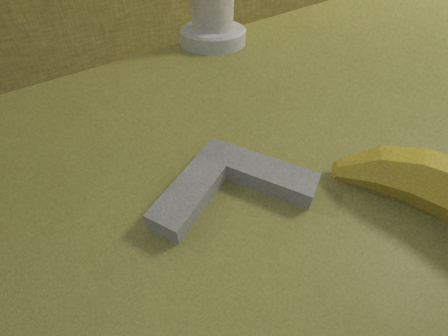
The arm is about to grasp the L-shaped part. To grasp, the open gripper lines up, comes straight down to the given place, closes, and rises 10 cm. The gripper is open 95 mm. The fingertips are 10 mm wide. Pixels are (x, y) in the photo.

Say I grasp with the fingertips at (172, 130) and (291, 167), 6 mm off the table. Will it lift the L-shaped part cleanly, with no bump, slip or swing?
No.
